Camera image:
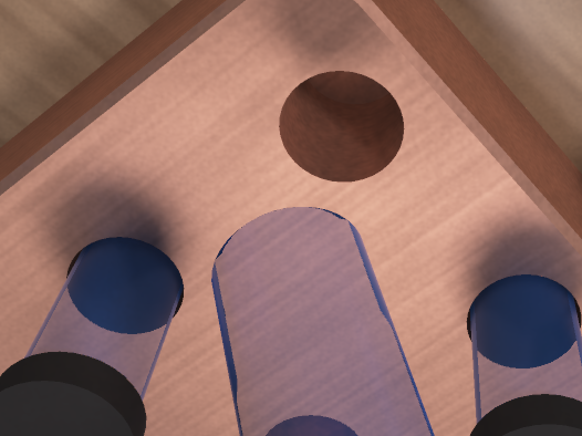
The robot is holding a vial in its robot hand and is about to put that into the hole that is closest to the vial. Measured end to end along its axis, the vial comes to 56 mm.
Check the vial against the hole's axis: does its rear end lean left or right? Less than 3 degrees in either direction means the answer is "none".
Right

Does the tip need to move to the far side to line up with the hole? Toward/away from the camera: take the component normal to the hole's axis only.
Yes

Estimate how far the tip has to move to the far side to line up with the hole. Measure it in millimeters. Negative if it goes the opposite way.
2.6

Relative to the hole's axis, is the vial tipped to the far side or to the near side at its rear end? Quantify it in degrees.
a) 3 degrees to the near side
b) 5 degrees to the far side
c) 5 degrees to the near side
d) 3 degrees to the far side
b

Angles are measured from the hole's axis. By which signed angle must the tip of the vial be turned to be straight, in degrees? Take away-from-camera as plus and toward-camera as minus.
+5°

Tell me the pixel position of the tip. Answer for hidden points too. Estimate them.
[287, 261]

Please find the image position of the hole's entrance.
[341, 127]

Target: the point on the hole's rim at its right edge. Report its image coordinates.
[402, 139]

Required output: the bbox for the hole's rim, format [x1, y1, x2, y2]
[279, 70, 404, 182]

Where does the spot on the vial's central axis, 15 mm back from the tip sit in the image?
[317, 370]

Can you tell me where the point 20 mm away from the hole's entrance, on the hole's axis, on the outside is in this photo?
[328, 204]

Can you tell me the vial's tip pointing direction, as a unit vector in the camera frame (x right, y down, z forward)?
[-0.29, -0.50, 0.81]

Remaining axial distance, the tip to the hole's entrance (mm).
36.4 mm

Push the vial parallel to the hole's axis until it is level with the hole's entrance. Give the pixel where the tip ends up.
[321, 106]
